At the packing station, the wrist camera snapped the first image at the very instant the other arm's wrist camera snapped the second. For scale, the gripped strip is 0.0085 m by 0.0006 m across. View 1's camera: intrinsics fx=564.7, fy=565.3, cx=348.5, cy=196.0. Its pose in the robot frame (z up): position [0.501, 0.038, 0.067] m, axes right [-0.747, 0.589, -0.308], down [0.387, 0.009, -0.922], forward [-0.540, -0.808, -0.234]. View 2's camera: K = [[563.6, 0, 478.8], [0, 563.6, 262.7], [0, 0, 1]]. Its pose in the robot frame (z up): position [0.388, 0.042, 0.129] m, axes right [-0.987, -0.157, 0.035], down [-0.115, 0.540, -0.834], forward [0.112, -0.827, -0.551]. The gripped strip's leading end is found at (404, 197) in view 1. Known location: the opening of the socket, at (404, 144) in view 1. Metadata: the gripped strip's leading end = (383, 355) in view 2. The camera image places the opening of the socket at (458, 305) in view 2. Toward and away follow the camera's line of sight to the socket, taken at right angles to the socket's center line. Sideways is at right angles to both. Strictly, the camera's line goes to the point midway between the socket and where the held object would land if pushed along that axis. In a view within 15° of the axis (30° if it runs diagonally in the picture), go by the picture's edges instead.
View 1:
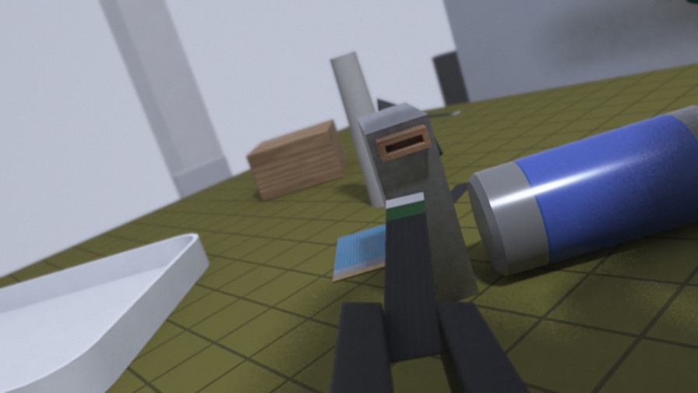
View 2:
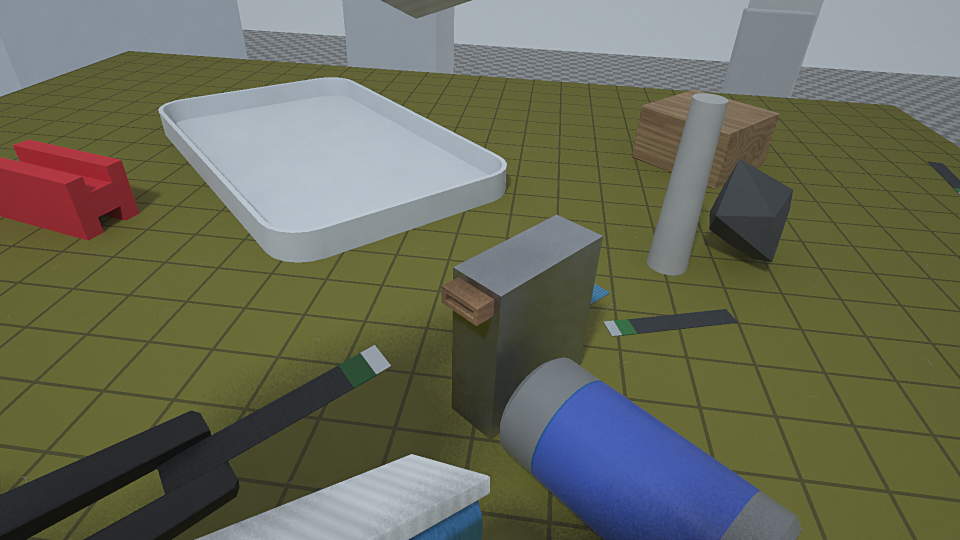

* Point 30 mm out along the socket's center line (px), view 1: (424, 165)
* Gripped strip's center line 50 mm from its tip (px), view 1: (411, 347)
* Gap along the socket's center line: 20.5 mm
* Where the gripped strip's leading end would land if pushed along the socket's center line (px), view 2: (445, 319)
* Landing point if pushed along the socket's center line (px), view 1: (394, 178)
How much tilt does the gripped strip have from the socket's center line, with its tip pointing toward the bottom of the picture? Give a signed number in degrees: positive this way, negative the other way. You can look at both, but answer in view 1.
-12
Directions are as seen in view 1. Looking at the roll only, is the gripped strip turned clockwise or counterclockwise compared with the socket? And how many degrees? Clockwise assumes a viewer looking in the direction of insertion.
Clockwise, 2 degrees
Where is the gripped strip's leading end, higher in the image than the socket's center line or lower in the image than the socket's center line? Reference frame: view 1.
Lower
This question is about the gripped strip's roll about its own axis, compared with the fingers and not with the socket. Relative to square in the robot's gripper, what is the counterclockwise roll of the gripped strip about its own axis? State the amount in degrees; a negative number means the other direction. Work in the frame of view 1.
17
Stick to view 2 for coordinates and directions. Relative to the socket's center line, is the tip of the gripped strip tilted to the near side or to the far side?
Near side
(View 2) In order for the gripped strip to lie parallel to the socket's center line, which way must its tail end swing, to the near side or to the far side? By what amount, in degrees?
Near side, 13 degrees
